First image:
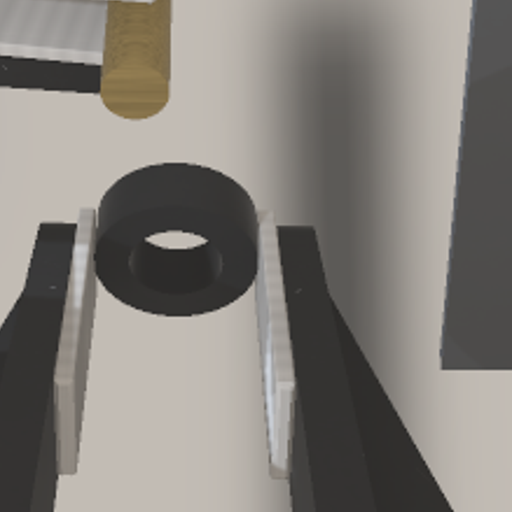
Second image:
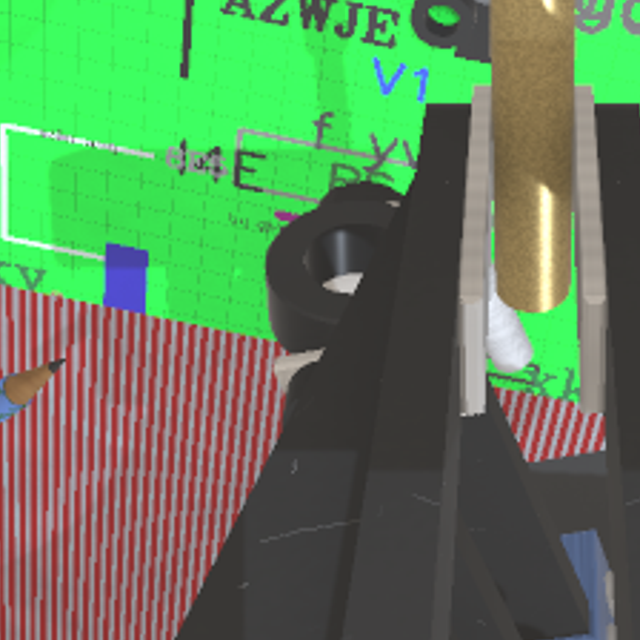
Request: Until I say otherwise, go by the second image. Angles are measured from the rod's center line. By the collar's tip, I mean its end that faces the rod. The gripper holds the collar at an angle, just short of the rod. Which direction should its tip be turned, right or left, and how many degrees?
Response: Left, 3 degrees

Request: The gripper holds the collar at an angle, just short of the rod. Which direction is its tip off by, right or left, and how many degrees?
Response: Right, 3 degrees

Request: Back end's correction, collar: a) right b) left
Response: a

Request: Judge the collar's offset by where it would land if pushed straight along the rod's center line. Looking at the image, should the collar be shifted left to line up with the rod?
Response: No

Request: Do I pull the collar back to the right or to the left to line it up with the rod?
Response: right

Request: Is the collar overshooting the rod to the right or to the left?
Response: left

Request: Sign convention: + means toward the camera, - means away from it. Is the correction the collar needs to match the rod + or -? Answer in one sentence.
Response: The correction is +.

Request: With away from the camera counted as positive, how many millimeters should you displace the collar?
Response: -5.5 mm

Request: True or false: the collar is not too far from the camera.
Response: False
